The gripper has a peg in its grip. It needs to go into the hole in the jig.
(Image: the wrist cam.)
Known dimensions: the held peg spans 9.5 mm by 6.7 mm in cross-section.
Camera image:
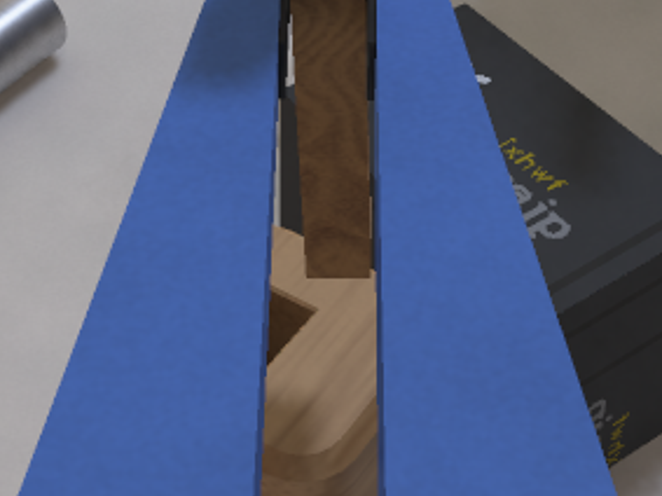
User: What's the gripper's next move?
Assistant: Tilt the peg's back end 2° right and 6° to the far side, pivoting on its tip. Twist it 32° clockwise, as seen from its back end. Shift the peg 8 mm left and 6 mm to the far side. Then guide it straight in.
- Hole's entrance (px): (261, 324)
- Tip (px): (338, 244)
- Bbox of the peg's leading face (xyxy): [306, 209, 370, 280]
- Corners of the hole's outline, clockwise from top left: (259, 282), (315, 309), (263, 368), (207, 339)
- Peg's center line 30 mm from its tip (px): (331, 42)
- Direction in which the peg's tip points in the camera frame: [0.03, 0.72, 0.69]
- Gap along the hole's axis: 19 mm
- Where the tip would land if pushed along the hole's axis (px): (335, 367)
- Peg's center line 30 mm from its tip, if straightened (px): (344, 20)
